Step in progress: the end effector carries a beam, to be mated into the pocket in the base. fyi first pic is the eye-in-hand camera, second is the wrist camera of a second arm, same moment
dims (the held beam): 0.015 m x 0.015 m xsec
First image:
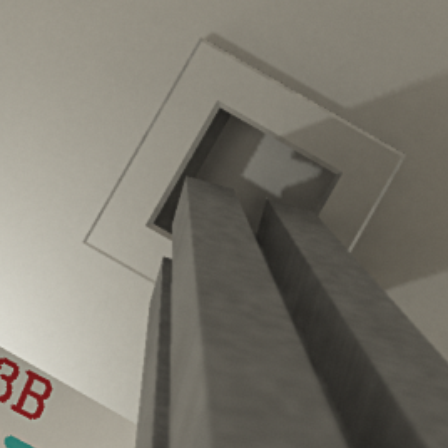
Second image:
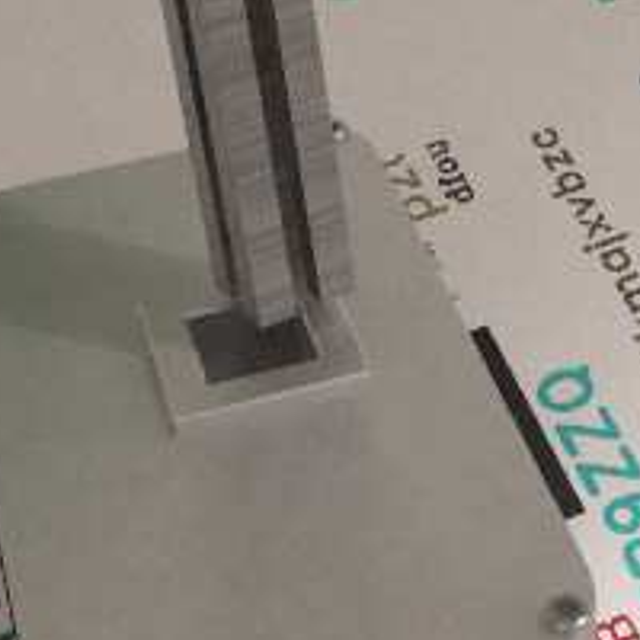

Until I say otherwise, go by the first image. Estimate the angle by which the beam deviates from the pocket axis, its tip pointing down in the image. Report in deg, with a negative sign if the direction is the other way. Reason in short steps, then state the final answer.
Tip at (232, 257)
50 mm back along its center line: (254, 336)
If it were straight, that would be at (182, 299)
The difference has a component of 37.3 px down in the image
At about 12.28 px/mm, that's 37.3 / 12.28 = 3.0 mm
Its rear end leans asin(3.0 / 50) = 3° that way, so its tip points up in the image
=> -3
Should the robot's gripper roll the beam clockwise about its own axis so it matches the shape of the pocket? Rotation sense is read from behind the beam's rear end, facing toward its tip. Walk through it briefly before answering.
Across its tip, its midline runs from (167, 239) to (295, 274)
Matched to the pocket, that would run from (174, 224) to (289, 289)
So it's rolled about 14° counterclockwise
=> Yes
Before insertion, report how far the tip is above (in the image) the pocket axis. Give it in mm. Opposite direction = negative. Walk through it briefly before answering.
Tip at (232, 257), pocket at (244, 199)
Gap along the axis ≈ 5.0 mm
Pushed straight in, it lands at (235, 254)
Its miss has a component of 55.2 px down in the image
Scale that way ≈ 8.57 px/mm
Offset = 55.2 / 8.57 = 6.4 mm
=> -6.4
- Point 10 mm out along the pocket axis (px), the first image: (237, 201)
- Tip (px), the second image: (285, 287)
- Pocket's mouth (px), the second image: (251, 335)
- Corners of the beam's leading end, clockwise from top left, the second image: (215, 284), (308, 249), (357, 290), (261, 328)
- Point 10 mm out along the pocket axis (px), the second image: (242, 279)
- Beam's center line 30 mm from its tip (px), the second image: (252, 97)
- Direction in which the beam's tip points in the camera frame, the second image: [0.09, 0.87, 0.49]
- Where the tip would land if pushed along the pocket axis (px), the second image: (289, 315)
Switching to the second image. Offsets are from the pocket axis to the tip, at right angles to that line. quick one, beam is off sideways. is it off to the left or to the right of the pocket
to the right
